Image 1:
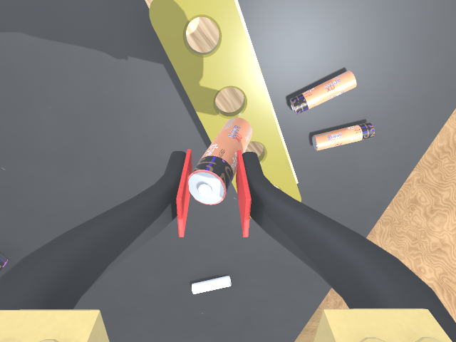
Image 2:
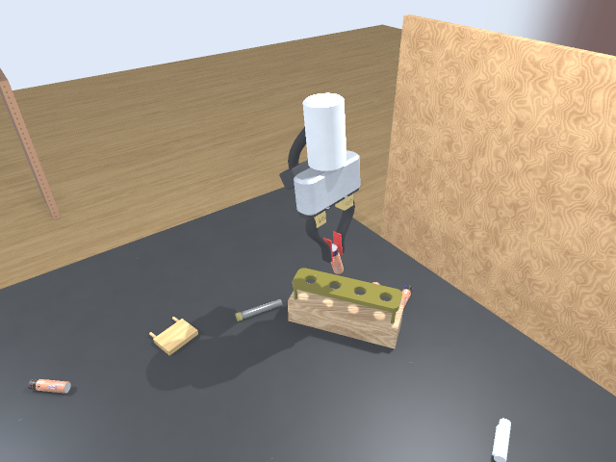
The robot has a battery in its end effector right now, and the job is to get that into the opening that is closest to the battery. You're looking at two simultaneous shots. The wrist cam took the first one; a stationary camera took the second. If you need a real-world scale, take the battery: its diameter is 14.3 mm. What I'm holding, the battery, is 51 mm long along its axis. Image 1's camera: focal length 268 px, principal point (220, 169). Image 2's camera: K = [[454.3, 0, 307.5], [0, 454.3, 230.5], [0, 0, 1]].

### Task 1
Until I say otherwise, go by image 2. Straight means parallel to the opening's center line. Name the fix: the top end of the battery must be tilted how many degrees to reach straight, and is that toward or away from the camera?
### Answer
13.4 degrees away from the camera

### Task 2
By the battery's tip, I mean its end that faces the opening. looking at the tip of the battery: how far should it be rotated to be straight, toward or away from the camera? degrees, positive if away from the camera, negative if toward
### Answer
-13.4°

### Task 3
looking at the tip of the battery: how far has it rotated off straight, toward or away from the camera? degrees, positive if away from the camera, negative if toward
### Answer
+13.4°

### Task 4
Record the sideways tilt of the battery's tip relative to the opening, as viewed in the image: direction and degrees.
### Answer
Right, 12.0°

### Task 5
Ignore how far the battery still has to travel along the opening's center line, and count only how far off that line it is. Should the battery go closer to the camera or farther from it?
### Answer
Farther

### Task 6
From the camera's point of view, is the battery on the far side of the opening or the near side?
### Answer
The near side

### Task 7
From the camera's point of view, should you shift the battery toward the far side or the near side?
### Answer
The far side

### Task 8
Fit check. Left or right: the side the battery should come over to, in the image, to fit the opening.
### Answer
Left
